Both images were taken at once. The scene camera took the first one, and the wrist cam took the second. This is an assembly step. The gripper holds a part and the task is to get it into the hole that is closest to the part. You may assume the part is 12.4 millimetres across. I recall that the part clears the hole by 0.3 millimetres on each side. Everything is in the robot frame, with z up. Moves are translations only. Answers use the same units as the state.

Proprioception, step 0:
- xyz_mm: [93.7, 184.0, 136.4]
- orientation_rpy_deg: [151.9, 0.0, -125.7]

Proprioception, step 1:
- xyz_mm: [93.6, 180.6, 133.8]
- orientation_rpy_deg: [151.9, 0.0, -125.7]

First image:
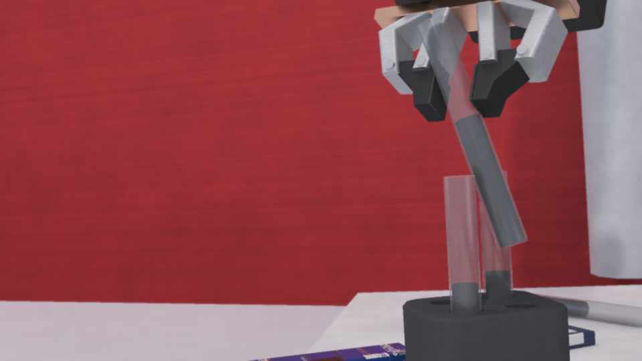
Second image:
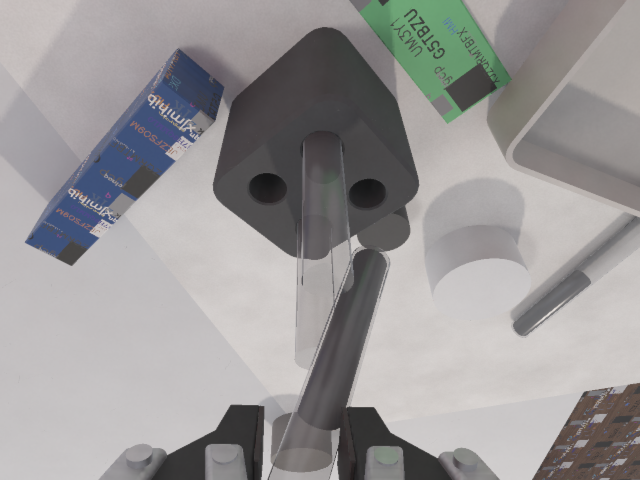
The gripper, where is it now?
[93.6, 180.6, 133.8]
